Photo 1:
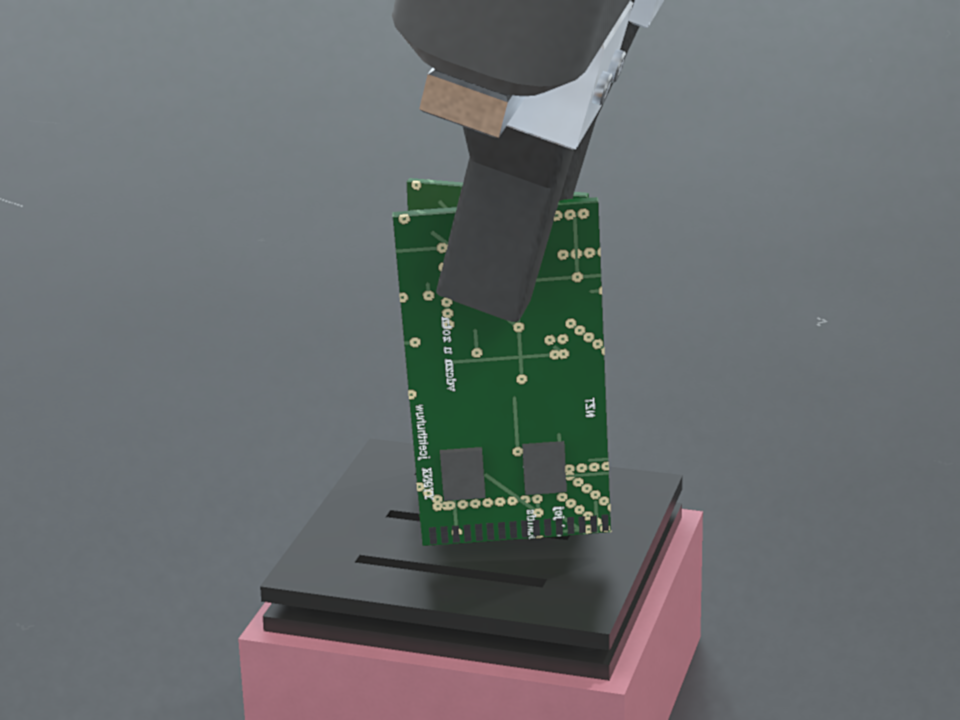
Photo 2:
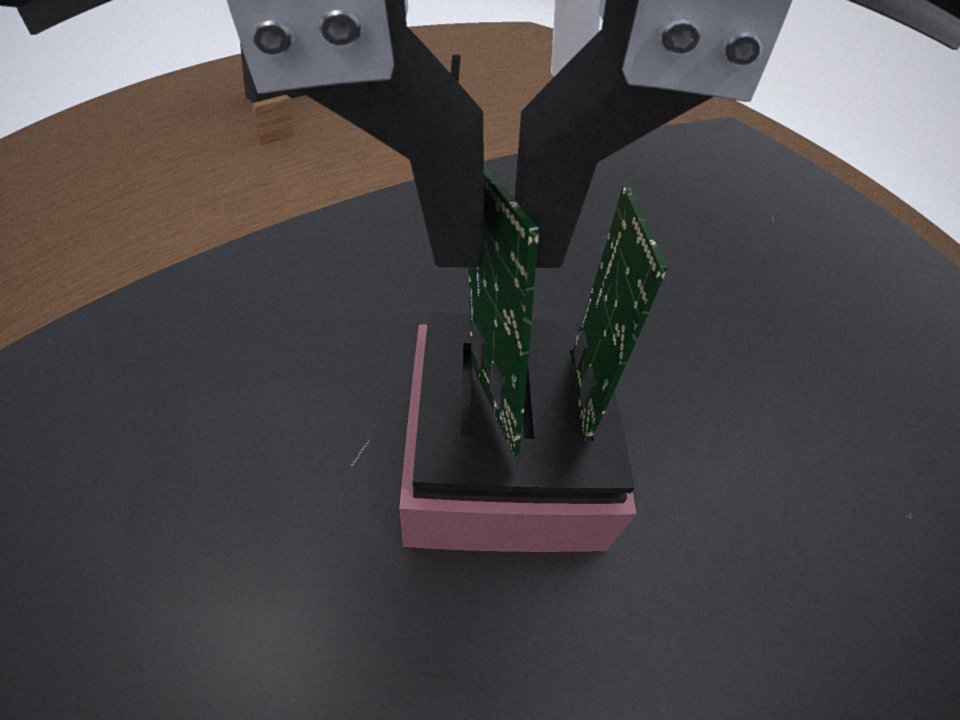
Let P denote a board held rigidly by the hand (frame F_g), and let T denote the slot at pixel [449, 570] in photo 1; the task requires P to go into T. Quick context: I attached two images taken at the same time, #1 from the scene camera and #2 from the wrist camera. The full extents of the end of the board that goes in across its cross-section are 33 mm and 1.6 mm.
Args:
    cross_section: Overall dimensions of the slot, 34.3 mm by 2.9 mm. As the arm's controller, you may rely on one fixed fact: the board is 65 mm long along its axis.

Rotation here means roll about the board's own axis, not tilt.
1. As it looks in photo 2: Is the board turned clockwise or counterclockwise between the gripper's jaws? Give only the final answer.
counterclockwise

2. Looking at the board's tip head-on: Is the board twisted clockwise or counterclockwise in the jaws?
clockwise

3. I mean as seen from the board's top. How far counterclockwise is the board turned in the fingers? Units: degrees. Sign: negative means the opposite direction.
+18.9
